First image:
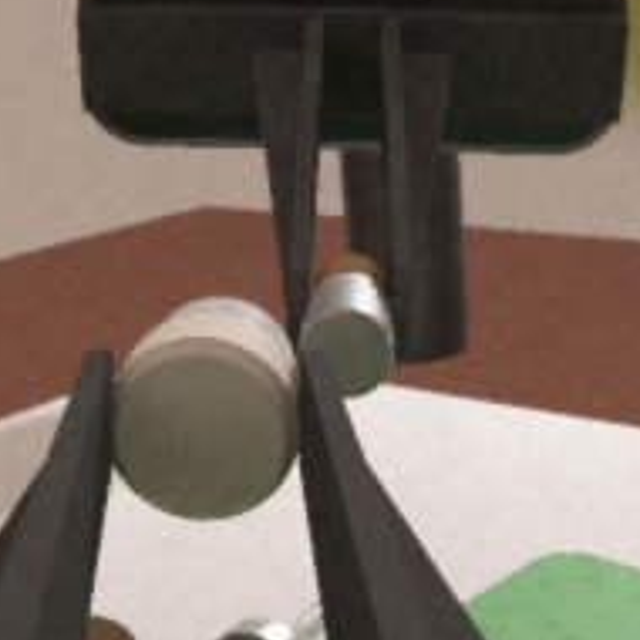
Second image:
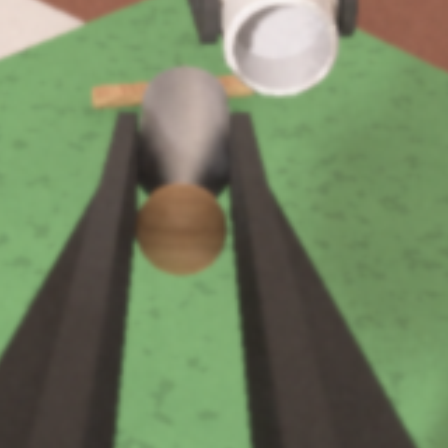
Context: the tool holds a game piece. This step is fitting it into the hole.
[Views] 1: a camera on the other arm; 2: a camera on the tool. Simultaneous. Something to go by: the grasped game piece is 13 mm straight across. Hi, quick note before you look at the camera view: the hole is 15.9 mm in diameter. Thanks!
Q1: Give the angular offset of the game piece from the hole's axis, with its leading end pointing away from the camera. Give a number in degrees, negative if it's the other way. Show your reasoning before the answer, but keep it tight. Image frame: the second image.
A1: If it were straight, the game piece would be seen about 32° from end-on
It's seen about 30° from end-on
Its rear end leans 32 - 30 = 2° towards the camera, so its leading end points away from the camera
So: 2

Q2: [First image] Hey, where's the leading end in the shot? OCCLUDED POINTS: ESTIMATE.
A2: [345, 355]

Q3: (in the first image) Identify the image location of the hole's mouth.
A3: [221, 368]

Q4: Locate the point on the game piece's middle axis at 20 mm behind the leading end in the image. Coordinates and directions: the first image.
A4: [349, 312]

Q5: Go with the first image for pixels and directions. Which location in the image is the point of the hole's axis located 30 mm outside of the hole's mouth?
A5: [241, 305]

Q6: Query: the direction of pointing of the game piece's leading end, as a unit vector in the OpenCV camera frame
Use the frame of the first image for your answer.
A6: [-0.13, 0.25, -0.96]

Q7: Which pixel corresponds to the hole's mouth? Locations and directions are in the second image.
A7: [281, 47]

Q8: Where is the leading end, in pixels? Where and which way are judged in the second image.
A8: [185, 102]

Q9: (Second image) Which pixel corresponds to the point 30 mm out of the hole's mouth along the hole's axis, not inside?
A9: [298, 154]

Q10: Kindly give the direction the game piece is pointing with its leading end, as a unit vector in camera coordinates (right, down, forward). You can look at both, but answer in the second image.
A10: [0.03, -0.47, 0.88]

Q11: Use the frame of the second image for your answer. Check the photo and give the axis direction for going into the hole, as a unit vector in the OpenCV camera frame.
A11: [0.01, -0.49, 0.87]

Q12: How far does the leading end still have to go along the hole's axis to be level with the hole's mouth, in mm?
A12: 13.4 mm

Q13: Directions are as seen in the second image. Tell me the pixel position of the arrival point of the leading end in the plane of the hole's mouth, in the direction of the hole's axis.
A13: [185, 58]

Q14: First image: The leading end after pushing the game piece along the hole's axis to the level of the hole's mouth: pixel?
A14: [345, 387]
